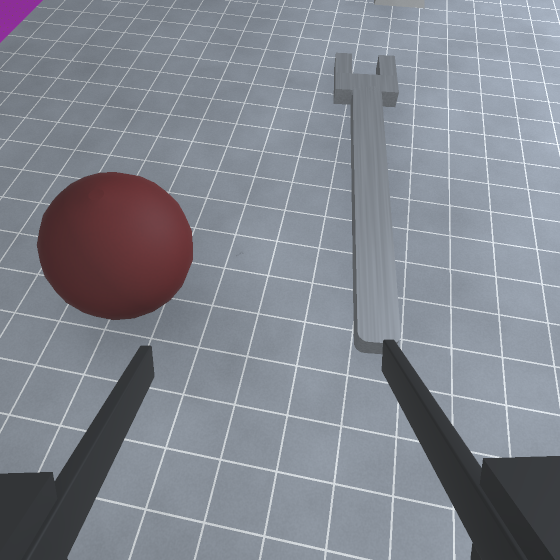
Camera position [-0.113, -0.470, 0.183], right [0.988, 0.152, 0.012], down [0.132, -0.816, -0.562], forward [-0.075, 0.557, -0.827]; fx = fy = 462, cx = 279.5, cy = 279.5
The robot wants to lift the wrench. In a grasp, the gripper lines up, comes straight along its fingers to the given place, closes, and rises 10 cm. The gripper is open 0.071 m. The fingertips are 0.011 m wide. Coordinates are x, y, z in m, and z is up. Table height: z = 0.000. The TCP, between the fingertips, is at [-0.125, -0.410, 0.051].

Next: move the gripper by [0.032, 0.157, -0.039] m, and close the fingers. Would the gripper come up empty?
No
